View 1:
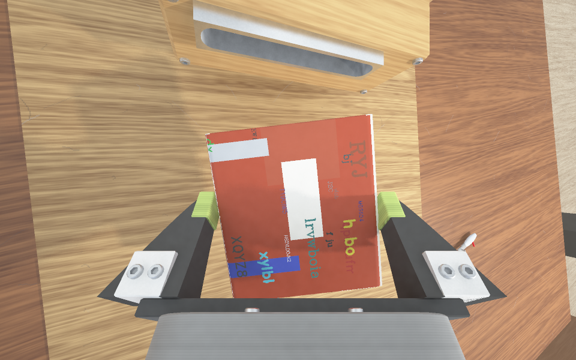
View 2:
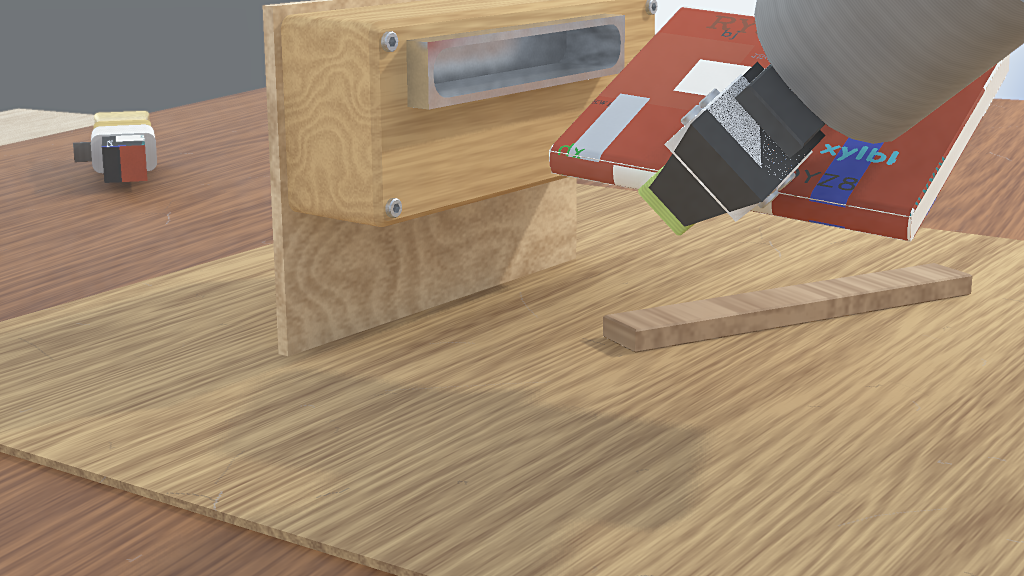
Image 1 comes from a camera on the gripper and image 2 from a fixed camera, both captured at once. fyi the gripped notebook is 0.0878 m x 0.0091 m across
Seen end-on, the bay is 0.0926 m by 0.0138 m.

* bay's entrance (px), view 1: (298, 57)
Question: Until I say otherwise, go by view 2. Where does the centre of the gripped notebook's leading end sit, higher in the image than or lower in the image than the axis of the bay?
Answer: lower
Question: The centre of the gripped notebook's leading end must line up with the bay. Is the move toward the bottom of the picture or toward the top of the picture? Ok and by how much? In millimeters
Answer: up, 5.3 mm
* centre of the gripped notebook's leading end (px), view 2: (621, 85)
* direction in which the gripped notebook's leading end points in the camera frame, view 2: [-0.87, -0.20, 0.46]
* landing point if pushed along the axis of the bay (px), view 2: (524, 75)
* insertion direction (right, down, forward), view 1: [-0.02, -1.00, -0.02]
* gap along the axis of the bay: 34.1 mm
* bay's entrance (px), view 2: (534, 58)
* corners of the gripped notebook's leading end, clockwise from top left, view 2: (682, 5), (684, 29), (551, 175), (548, 149)
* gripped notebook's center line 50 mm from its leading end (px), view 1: (297, 214)
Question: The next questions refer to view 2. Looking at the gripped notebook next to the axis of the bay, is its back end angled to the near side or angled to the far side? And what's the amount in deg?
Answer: far side, 8 deg
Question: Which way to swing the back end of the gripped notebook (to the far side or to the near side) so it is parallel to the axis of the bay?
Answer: near side
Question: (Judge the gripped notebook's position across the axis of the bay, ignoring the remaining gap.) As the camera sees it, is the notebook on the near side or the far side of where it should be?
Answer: the near side
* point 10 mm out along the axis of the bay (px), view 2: (561, 61)
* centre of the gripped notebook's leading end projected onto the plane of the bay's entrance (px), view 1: (286, 60)
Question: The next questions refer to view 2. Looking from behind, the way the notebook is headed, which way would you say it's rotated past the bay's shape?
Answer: Counterclockwise.
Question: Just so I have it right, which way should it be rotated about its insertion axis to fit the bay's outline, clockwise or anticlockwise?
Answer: Clockwise
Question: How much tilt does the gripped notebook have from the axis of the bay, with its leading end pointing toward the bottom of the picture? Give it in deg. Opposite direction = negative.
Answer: -3
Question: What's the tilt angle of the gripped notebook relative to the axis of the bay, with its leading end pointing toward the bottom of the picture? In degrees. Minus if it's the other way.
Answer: -3
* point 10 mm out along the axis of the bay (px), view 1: (298, 76)
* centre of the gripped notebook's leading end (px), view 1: (287, 125)
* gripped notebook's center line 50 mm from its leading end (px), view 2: (788, 111)
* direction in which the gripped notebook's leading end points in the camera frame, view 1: [-0.12, -0.98, -0.14]
